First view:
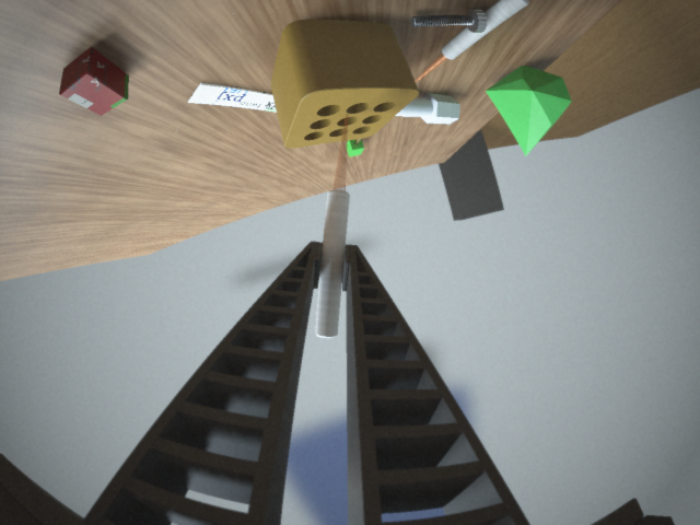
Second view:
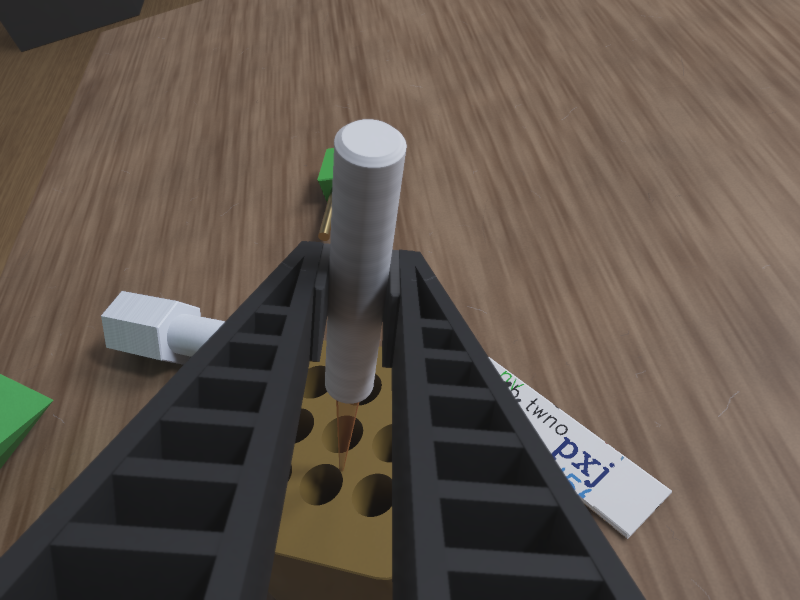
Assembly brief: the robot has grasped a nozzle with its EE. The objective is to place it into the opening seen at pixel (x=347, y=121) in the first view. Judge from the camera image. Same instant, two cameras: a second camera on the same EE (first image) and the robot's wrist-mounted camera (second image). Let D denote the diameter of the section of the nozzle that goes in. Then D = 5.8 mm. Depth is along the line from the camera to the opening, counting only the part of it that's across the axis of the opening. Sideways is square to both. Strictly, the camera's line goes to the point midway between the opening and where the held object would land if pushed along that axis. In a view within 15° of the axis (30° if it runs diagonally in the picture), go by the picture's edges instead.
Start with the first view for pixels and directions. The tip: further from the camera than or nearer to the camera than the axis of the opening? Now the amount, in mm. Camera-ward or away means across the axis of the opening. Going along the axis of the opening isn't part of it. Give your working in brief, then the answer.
The first view: tip at (347, 114), opening at (347, 121)
The second view: tip at (341, 469), opening at (342, 433)
Let g be the gap along the axis, d the offset away from the first view's camera, and s the offset to the right in the first view
s ≈ 0.9 mm
In the first view it looks -3.7 mm out along the axis: 0.93 g + 0.37 d = -3.7
In the second view it looks -7.6 mm out along the axis: 0.61 g + 0.74 d + 0.27 s = -7.6
Solving: g = 0.4 mm, d = -10.9 mm
Answer: 10.9 mm nearer

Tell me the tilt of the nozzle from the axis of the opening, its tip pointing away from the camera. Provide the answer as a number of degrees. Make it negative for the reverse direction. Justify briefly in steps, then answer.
If it were straight, the nozzle would be seen about 67° from end-on
It's seen about 60° from end-on
Its tail end leans 67 - 60 = 7° nearer to the camera, so its tip points further from the camera
Answer: 7

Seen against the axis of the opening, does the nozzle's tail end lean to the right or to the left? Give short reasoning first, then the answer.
Tip at (347, 114)
50 mm back along its center line: (337, 212)
If it were straight, that would be at (374, 210)
The difference has a component of 35.9 px to the left
At about 2.19 px/mm, that's 35.9 / 2.19 = 16.4 mm
Its tail end leans asin(16.4 / 50) = 19° that way, so its tip points to the right
Answer: left
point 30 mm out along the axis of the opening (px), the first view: (362, 173)
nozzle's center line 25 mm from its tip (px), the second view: (345, 421)
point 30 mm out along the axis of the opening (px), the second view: (303, 365)
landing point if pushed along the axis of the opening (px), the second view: (342, 470)
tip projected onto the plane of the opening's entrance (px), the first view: (346, 113)

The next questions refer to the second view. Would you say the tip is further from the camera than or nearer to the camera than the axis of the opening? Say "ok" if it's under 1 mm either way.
nearer
